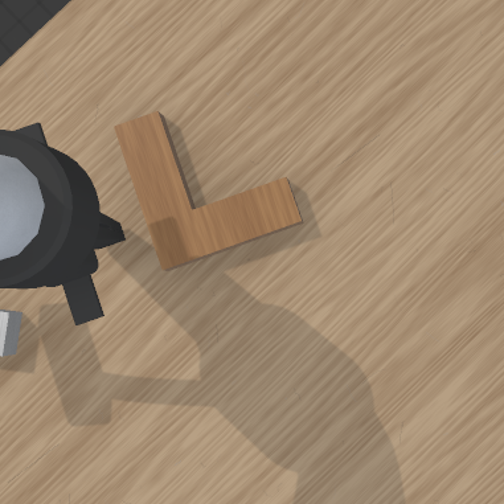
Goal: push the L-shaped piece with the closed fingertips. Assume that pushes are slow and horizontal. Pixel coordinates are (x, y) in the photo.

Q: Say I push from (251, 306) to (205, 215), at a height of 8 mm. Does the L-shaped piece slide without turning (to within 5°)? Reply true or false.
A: true
